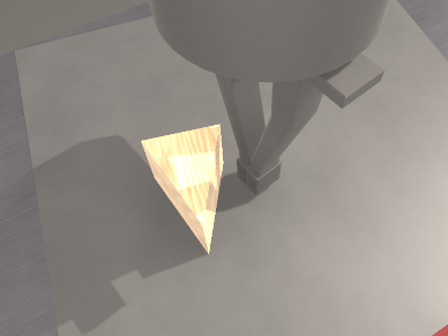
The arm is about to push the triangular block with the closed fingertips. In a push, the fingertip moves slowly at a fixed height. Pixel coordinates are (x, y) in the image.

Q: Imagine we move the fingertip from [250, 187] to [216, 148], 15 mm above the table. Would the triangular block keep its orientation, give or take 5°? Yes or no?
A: No
